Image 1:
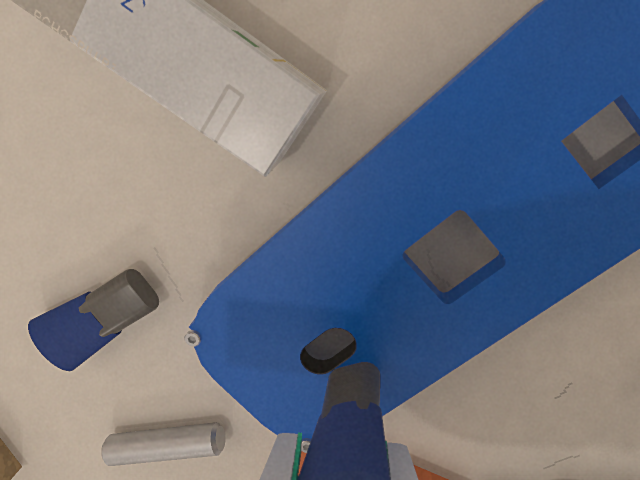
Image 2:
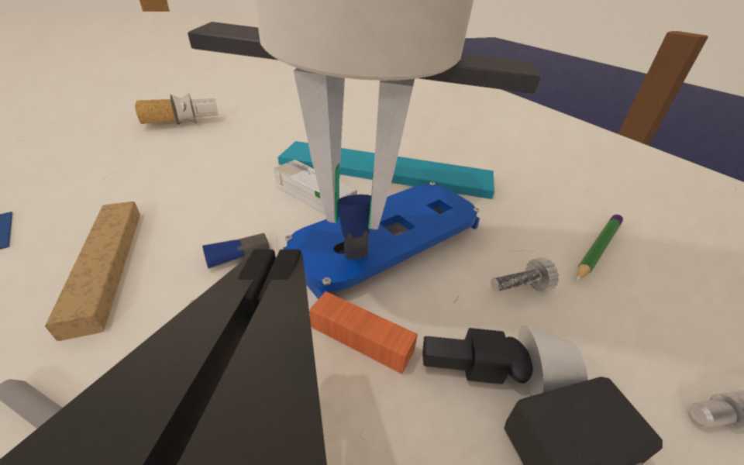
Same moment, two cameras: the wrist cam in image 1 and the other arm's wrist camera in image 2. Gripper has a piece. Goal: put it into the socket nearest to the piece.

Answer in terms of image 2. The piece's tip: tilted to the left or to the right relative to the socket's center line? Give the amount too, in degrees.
2 degrees right
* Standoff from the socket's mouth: 0.0003 m
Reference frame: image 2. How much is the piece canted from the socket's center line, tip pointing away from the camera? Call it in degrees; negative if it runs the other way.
0
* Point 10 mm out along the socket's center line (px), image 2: (346, 233)
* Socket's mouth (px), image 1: (327, 351)
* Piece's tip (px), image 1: (354, 376)
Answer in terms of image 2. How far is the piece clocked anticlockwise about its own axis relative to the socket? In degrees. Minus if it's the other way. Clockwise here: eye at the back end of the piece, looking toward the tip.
-22
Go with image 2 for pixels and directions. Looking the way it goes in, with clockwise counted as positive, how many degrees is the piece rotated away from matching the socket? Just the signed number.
+22
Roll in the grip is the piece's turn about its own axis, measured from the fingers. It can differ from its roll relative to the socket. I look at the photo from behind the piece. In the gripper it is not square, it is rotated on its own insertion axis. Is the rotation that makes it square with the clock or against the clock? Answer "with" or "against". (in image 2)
with
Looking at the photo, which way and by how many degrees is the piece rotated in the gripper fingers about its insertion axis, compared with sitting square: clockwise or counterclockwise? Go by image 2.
counterclockwise, 24°
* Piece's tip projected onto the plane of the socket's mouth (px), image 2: (356, 255)
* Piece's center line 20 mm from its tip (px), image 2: (356, 226)
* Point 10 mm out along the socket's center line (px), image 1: (324, 374)
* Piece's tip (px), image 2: (356, 254)
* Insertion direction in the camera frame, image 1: [0.11, -0.34, 0.94]
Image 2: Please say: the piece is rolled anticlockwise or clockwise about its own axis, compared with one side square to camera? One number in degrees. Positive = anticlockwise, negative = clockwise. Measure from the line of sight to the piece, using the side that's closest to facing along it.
13
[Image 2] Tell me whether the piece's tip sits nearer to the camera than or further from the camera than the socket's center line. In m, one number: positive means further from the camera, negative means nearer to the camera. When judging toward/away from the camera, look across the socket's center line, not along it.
-0.0076
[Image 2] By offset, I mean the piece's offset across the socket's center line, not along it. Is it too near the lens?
Yes
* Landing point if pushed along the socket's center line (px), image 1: (354, 375)
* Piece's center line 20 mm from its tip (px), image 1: (347, 430)
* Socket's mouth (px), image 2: (346, 246)
